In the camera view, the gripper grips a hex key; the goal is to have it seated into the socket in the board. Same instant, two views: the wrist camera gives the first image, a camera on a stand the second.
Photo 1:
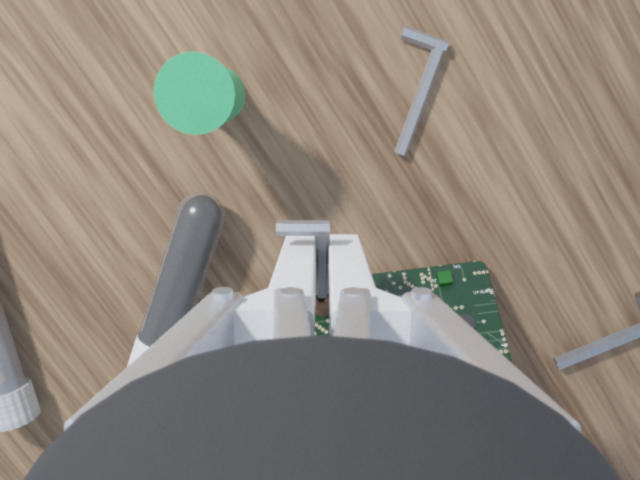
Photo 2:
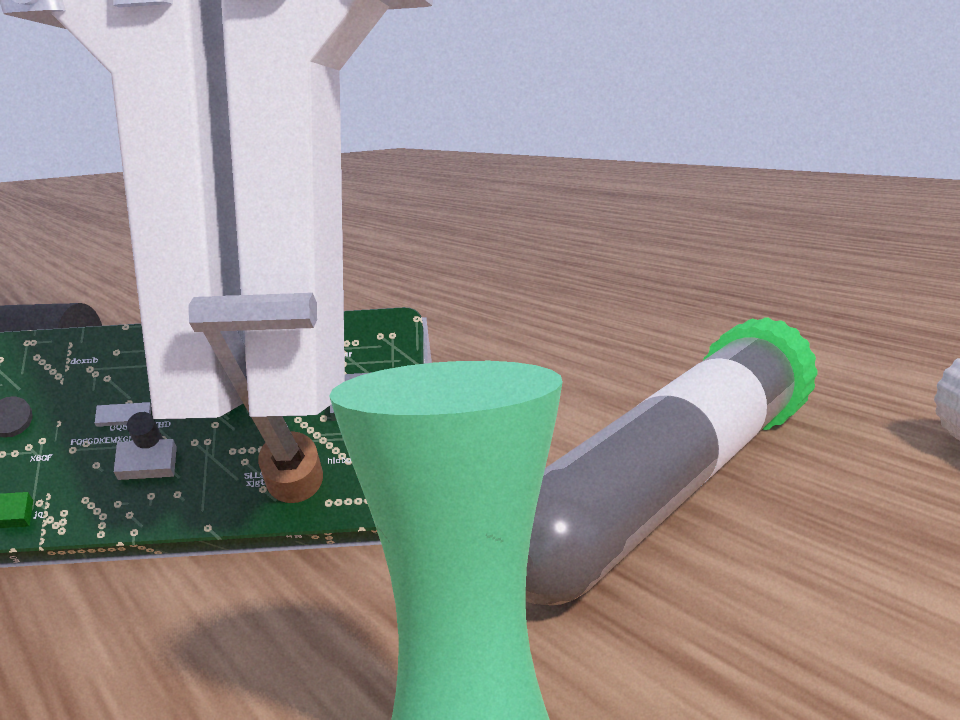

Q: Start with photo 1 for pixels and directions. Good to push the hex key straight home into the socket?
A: No. Tilt the hex key's tail end 5° to the left and 2° nearer to the camera, pivoting on its tip. Twist it 5° anticlockwise, as seen from its tail end. Then slide it straight in.
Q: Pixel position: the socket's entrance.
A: (322, 296)
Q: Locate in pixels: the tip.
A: (322, 293)
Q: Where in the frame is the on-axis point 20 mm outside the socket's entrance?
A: (317, 267)
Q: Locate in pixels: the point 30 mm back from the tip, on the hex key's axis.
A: (322, 242)
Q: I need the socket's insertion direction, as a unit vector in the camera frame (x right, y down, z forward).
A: [0.09, 0.52, 0.85]
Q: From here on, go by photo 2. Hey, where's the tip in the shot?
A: (285, 449)
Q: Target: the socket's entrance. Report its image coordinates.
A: (287, 456)
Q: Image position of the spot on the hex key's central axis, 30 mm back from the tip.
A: (227, 343)
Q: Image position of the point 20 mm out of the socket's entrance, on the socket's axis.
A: (265, 383)
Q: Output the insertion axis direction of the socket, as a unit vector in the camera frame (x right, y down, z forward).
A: [0.04, 0.56, 0.83]
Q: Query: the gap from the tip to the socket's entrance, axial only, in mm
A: 2.1 mm
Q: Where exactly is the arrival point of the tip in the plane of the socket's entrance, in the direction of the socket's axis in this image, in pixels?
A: (287, 456)
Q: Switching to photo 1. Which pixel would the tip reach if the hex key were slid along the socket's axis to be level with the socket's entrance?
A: (322, 296)
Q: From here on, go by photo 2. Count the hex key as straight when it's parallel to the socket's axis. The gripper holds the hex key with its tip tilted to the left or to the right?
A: The tip is tilted to the right.
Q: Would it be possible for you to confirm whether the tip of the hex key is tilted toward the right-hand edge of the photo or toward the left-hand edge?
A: It is tilted toward the right-hand edge.
